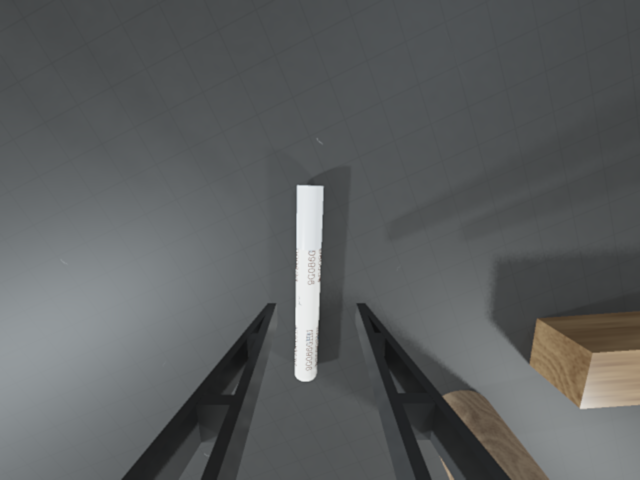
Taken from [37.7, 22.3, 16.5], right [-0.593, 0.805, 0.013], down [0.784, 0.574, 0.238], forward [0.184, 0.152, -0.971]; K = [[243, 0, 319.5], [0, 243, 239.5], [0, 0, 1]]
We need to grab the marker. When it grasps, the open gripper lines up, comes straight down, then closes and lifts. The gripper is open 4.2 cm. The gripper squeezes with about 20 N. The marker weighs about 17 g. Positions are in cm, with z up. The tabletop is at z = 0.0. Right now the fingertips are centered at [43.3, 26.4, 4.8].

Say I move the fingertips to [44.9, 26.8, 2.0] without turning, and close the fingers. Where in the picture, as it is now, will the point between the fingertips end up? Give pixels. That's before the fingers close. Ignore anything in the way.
[307, 312]

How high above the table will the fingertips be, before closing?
2.0 cm

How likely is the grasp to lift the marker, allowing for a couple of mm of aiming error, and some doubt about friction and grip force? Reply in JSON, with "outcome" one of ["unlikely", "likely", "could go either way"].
{"outcome": "unlikely"}

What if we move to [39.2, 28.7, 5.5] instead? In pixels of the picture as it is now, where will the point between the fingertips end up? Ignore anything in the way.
[403, 284]

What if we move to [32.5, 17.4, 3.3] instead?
[297, 20]

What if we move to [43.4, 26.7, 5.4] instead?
[321, 324]
